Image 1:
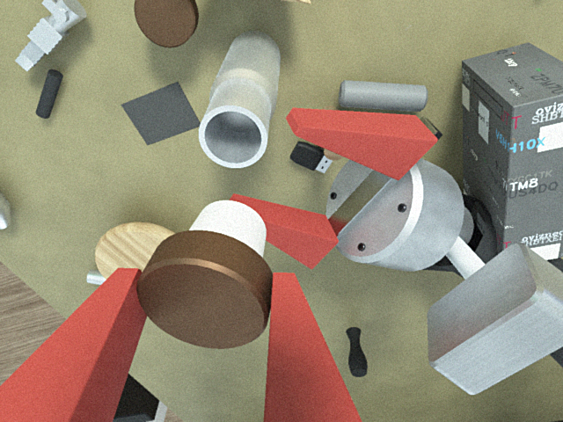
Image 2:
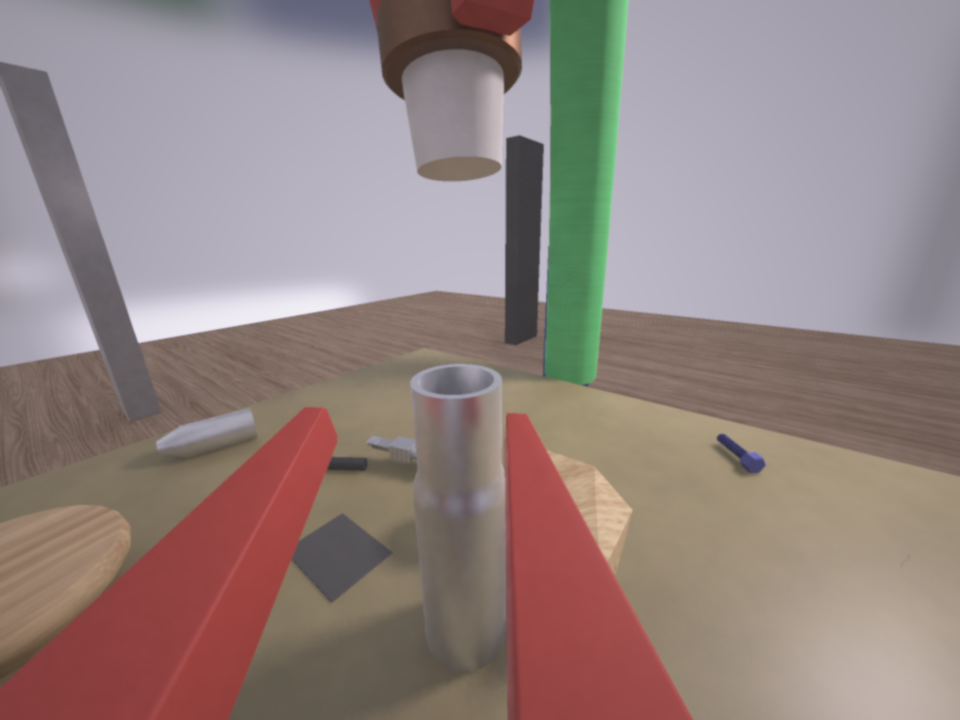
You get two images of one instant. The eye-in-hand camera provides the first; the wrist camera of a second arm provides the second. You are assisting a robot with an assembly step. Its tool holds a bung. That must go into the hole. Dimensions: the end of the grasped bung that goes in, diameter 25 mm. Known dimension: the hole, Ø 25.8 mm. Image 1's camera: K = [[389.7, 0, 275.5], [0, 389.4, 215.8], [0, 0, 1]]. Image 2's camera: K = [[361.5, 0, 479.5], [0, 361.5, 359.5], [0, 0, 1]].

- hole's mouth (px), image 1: [233, 138]
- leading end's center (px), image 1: [232, 228]
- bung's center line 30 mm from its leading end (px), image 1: [204, 300]
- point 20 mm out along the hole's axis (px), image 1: [226, 161]
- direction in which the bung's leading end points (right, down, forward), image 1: [0.15, -0.60, 0.78]
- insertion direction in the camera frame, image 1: [0.04, -0.62, 0.78]
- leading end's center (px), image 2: [459, 170]
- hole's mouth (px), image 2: [456, 379]
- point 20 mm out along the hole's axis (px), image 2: [454, 321]
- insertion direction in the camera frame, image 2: [0.02, 0.95, 0.33]
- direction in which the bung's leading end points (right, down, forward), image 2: [0.07, 0.97, 0.22]
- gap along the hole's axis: 63 mm
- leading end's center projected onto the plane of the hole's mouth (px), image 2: [466, 386]
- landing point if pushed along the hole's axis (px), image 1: [249, 139]

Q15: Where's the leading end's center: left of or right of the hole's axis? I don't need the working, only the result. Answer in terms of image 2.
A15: right

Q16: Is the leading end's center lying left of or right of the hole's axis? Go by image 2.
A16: right
